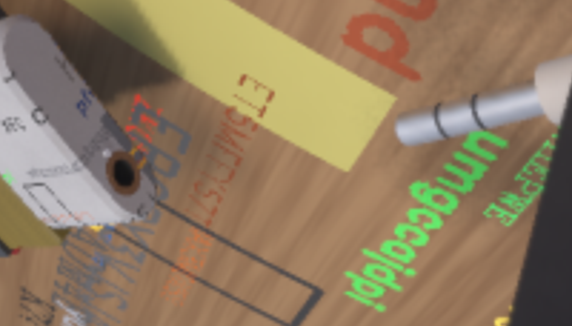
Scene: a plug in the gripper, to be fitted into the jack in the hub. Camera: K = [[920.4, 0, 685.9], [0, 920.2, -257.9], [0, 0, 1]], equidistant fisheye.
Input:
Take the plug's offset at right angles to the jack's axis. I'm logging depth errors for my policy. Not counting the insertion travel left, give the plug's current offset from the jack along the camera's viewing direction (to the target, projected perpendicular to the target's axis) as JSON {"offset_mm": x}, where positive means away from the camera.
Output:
{"offset_mm": -2.1}
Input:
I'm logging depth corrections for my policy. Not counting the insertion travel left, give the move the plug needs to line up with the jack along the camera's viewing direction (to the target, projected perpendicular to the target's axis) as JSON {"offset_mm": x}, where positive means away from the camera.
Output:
{"offset_mm": 2.1}
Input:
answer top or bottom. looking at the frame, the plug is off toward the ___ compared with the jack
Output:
bottom
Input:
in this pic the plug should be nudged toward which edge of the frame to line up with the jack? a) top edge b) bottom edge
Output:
a
